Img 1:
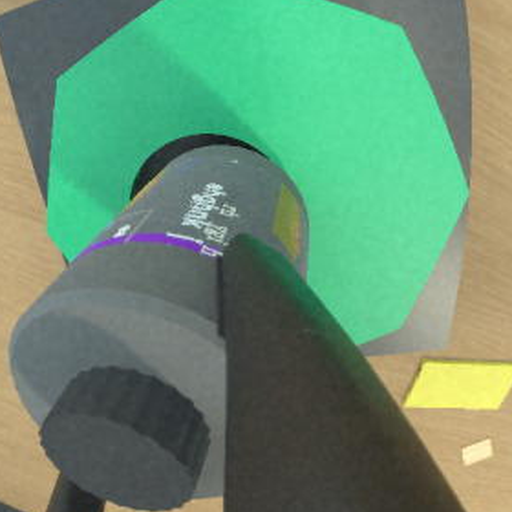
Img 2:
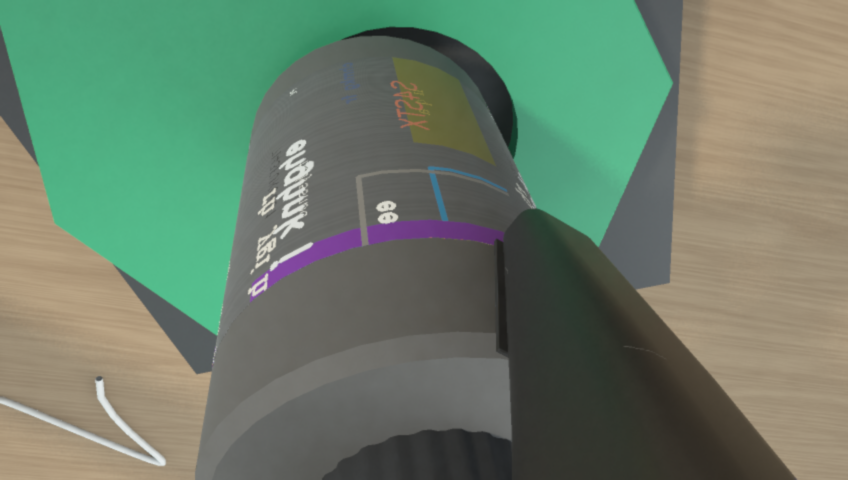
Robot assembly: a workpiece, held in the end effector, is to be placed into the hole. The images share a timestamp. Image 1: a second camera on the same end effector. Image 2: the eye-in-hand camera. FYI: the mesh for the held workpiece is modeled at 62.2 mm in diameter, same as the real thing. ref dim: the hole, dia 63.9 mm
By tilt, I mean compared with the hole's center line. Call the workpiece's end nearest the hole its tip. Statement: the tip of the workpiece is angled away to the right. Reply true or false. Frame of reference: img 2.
false

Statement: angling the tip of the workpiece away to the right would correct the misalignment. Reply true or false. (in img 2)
true

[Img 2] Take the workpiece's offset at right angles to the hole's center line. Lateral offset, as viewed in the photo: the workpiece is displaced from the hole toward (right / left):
Left

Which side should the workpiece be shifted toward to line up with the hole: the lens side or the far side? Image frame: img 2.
the far side
